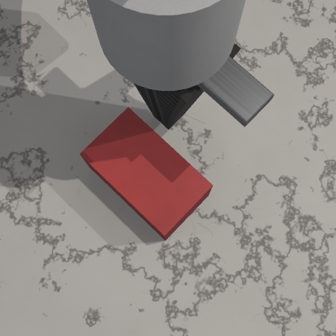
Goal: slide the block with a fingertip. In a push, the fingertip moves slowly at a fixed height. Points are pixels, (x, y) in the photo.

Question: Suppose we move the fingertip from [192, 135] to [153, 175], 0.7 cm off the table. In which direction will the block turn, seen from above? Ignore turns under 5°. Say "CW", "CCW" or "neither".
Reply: neither
